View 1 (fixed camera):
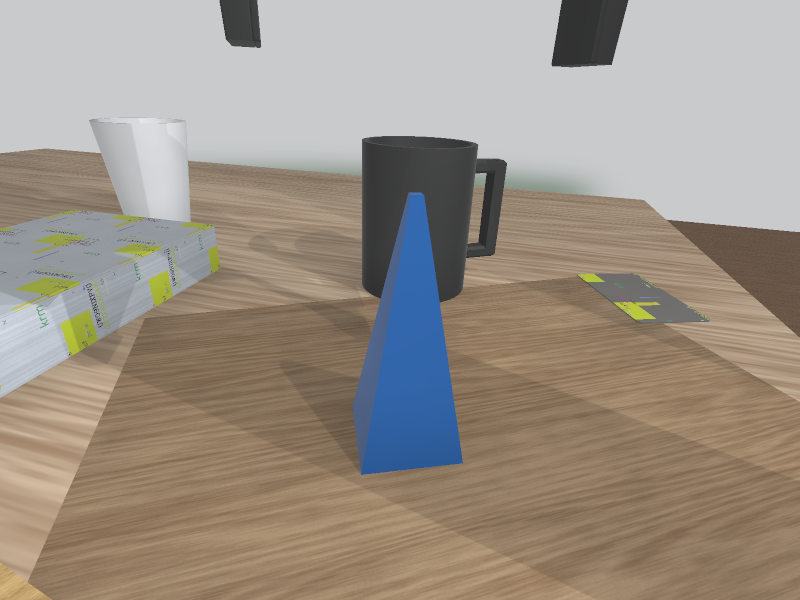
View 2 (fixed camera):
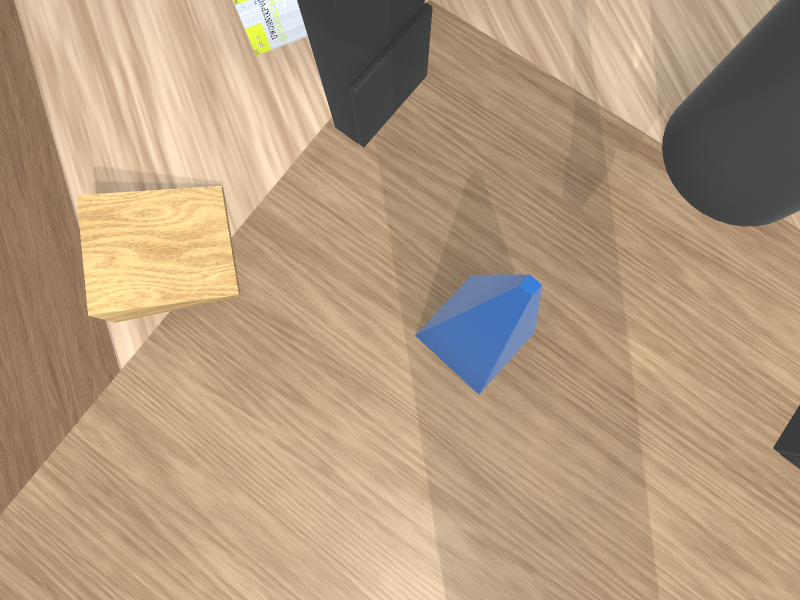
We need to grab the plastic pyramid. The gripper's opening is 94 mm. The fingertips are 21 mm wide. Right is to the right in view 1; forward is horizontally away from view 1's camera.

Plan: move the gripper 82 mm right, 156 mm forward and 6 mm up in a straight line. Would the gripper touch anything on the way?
No.
